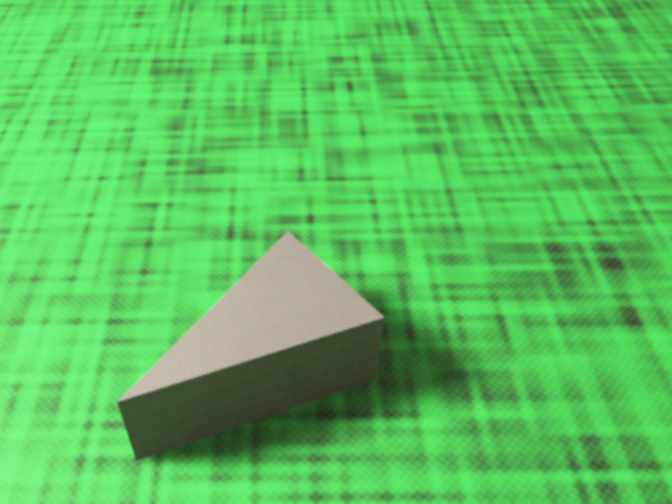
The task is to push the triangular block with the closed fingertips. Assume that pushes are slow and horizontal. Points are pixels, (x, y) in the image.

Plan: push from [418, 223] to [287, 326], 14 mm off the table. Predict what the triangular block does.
It slides along with almost no turn.
